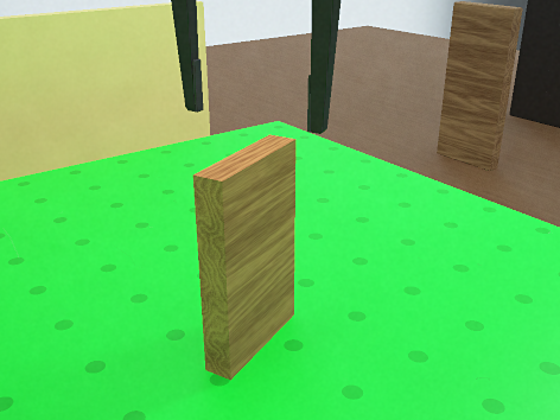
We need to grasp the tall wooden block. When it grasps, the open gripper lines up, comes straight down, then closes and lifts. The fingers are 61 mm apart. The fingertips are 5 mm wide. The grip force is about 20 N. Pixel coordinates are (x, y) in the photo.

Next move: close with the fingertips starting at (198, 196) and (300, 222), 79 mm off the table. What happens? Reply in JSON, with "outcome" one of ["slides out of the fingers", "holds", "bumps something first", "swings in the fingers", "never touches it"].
{"outcome": "holds"}
